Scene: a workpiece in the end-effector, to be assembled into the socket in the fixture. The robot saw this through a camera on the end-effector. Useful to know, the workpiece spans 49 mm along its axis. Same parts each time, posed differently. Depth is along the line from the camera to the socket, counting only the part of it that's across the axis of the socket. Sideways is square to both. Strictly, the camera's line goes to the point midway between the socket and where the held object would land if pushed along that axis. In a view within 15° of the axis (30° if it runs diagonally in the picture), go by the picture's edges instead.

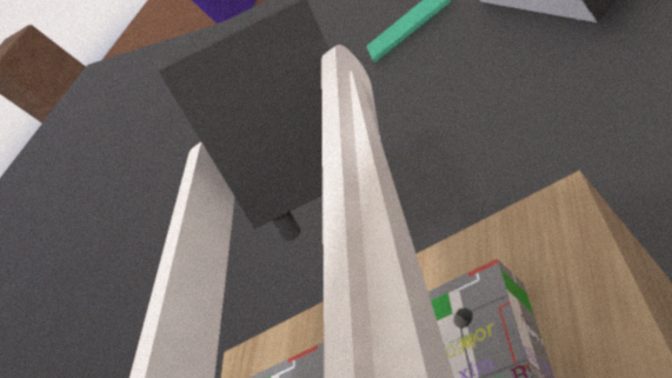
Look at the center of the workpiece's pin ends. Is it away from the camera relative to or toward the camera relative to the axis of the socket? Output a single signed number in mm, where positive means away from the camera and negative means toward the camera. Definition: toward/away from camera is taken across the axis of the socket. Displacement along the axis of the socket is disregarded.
11.6
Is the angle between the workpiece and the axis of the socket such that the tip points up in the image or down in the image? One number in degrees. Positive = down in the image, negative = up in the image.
19
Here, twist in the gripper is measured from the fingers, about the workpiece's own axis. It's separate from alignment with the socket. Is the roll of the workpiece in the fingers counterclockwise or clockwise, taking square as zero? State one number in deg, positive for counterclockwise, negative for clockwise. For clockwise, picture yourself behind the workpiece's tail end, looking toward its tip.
19

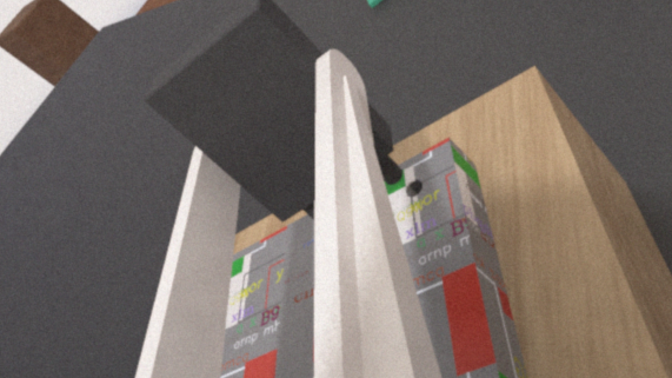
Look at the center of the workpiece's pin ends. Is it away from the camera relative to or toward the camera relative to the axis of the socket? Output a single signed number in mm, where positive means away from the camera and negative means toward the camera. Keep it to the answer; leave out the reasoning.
-11.2
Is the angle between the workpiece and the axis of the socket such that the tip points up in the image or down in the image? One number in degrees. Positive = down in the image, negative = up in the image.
3
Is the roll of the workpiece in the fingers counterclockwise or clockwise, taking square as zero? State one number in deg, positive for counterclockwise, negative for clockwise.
3

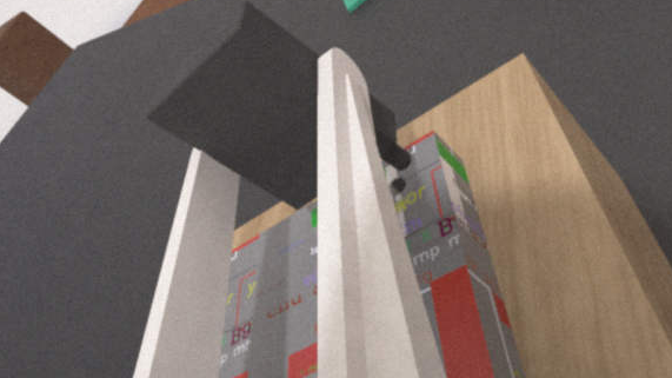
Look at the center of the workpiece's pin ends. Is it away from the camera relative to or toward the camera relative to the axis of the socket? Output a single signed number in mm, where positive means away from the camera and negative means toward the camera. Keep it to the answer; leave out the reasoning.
-0.5
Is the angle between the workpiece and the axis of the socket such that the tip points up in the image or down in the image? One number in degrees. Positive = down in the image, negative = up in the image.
-6
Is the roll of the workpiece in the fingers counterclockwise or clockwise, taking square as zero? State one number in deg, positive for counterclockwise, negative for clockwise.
-5

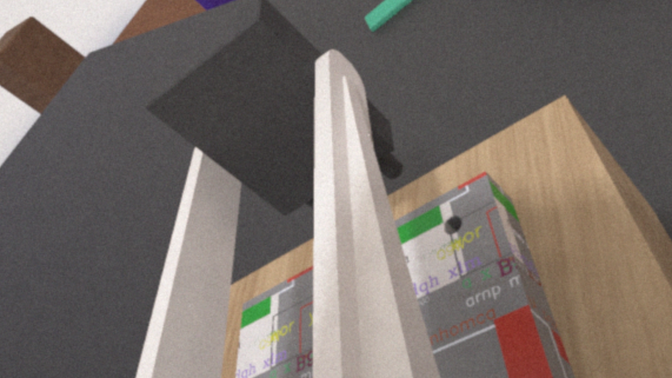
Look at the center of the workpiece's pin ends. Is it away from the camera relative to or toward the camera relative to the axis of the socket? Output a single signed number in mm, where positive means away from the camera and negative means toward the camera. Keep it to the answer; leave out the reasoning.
0.0
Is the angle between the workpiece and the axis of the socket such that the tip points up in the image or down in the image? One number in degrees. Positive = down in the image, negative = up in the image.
0
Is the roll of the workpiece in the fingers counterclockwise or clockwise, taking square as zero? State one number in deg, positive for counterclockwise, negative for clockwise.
0

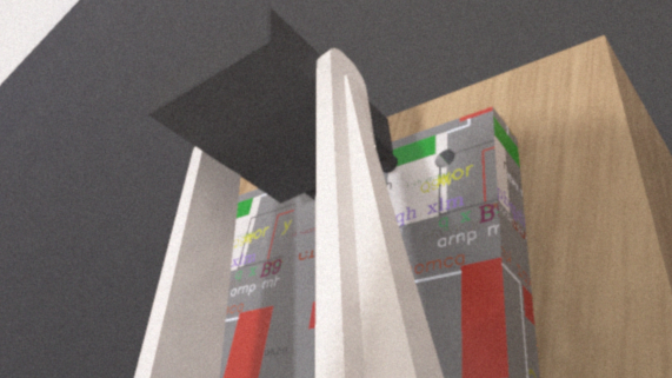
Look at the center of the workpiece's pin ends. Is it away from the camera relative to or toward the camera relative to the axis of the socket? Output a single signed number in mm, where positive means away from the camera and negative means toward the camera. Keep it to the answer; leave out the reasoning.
7.2
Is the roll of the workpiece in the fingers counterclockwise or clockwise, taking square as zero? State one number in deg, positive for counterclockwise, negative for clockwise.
-5
